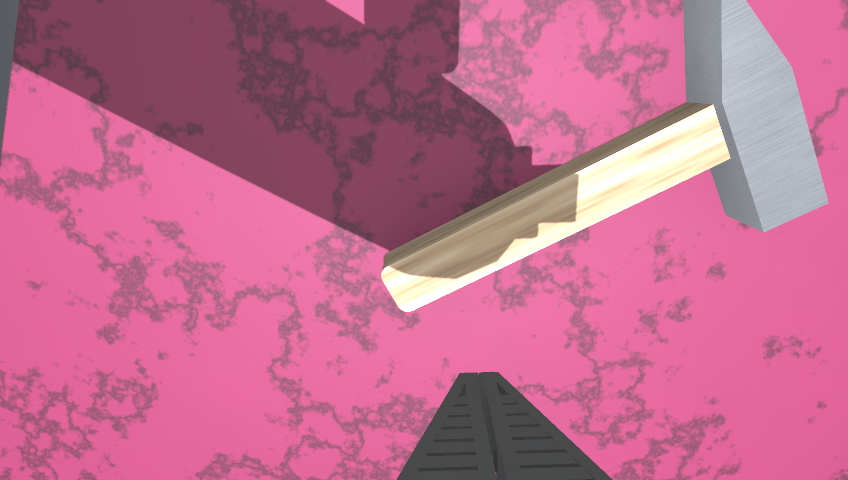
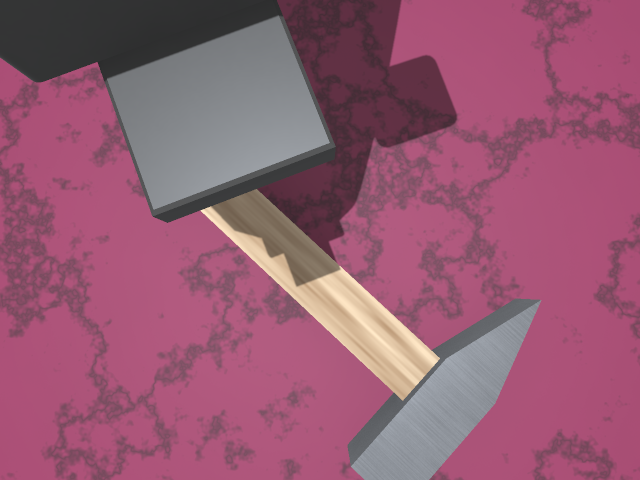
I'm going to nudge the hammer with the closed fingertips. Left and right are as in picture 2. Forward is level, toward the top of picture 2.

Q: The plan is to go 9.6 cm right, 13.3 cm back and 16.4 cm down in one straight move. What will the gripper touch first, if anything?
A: The hammer
